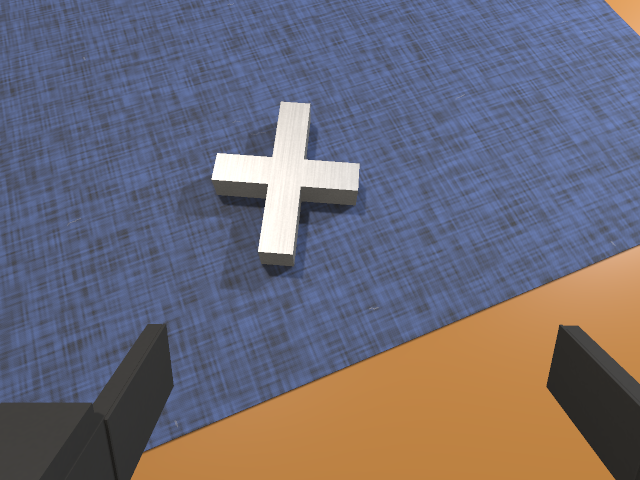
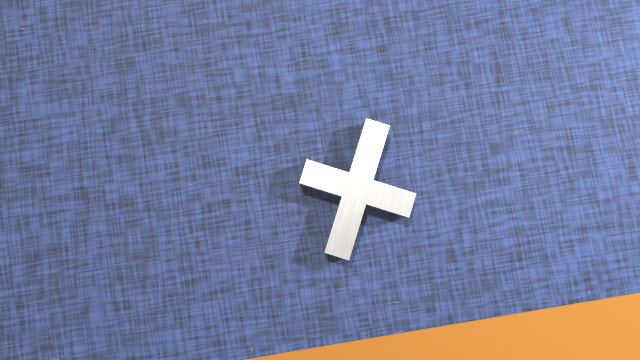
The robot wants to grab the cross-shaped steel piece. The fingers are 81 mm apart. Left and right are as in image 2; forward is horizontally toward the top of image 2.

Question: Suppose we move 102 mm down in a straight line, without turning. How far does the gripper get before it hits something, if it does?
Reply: About 90 mm
